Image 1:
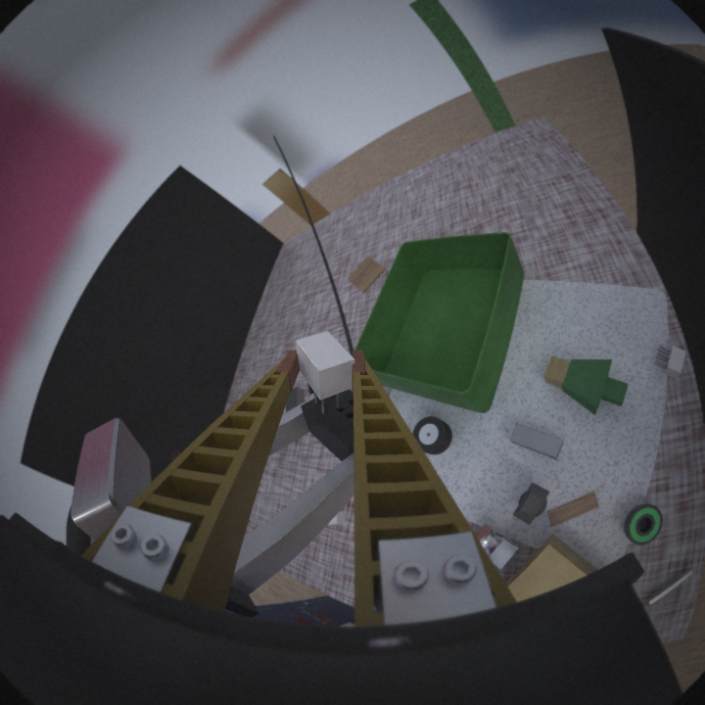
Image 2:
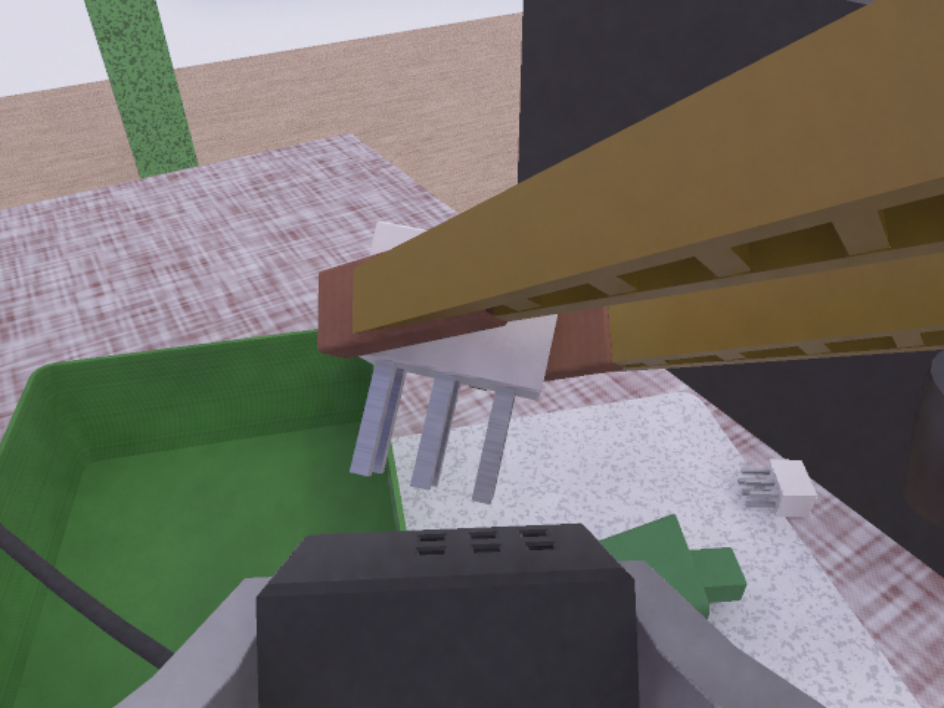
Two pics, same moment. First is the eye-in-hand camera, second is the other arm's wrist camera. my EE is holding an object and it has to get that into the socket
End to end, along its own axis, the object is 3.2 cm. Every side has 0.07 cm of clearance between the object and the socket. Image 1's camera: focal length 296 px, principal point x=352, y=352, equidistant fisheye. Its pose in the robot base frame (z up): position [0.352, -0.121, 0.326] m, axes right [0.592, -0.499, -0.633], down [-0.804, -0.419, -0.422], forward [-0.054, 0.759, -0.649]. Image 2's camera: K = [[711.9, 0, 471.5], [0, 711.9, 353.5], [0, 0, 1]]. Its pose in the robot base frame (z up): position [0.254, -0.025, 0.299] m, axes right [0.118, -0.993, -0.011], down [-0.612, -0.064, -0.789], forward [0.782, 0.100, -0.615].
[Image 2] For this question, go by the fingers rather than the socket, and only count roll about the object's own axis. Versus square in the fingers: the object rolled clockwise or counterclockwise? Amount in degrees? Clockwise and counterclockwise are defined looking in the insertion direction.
31° counterclockwise
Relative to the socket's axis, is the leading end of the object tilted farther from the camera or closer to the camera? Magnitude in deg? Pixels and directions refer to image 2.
5° closer
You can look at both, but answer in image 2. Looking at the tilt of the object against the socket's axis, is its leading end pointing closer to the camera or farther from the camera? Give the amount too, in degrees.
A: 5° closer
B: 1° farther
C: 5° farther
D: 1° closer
A
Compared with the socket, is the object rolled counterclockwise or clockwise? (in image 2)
clockwise
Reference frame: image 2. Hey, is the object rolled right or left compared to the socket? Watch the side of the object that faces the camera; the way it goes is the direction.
left
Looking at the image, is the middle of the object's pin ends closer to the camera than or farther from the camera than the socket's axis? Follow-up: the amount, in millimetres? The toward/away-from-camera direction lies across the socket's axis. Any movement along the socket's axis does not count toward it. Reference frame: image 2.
11.4 mm closer
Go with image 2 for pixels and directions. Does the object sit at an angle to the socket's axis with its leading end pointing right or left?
left
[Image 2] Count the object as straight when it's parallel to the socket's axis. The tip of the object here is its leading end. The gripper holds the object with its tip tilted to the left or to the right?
The tip is tilted to the left.
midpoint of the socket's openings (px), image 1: x=355, y=411
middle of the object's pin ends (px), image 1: x=325, y=399
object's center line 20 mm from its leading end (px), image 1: x=324, y=369
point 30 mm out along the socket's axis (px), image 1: x=345, y=362
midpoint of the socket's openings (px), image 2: x=485, y=541
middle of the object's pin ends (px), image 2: x=424, y=485
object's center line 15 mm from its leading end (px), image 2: x=449, y=376
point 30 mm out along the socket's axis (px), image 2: x=478, y=341
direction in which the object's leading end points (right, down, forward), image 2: [-0.22, 0.97, -0.10]
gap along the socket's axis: 10.5 mm
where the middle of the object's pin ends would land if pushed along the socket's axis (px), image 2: x=427, y=564
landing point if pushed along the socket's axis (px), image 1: x=329, y=414
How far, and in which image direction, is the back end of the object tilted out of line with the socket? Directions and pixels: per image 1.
10° to the right
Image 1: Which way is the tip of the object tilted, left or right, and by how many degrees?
Left, 10 degrees
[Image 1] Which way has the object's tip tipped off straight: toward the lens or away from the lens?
Away from the lens, by 11°.
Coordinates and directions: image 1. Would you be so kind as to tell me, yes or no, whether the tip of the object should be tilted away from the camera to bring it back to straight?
No
